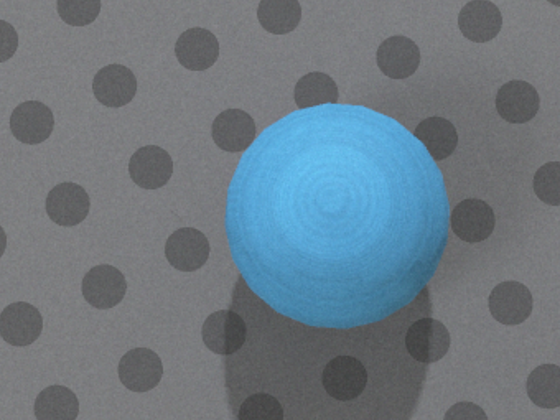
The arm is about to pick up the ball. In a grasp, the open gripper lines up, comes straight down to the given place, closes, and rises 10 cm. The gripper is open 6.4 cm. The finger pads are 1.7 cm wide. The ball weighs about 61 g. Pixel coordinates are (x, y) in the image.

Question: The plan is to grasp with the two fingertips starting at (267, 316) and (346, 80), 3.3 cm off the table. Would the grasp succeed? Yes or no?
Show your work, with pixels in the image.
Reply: Way in: clear.
The fingers overlap it by 2.5 cm from their tips.
Width at the pads: 5.6 cm
Once gripped, the pads press on it about 10° from head-on.
Weight: about 61 g
Center of mass: (337, 216), 0.8 cm horizontally from the middle of where it's gripped
The pads can hold that.
Answer: Yes
